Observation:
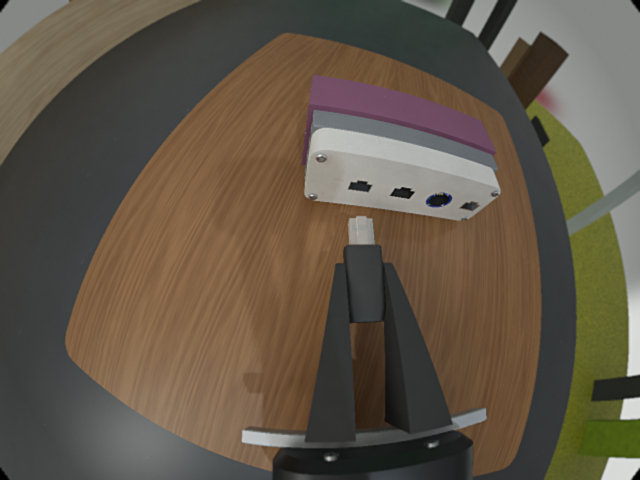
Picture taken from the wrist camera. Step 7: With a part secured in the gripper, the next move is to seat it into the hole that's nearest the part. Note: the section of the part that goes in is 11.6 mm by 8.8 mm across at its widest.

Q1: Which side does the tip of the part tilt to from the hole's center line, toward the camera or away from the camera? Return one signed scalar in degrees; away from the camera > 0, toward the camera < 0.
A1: -1
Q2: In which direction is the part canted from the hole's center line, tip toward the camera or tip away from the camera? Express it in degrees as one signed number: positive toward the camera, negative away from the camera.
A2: +1
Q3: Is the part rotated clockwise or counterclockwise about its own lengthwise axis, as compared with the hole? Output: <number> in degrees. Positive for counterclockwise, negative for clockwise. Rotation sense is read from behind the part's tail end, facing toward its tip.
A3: +8
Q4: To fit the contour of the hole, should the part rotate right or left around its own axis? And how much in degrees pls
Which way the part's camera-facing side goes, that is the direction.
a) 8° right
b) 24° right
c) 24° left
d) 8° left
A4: a
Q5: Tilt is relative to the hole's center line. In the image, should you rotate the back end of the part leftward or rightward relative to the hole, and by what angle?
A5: Leftward, 2°
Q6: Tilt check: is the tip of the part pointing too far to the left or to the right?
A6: left
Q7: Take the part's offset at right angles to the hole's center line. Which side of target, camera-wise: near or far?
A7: Near.
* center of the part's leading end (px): [359, 220]
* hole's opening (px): [360, 187]
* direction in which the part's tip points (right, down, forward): [0.00, -0.92, 0.38]
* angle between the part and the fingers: 11°
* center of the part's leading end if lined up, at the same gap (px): [361, 223]
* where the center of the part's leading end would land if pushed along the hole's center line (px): [358, 184]
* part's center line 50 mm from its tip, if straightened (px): [361, 320]
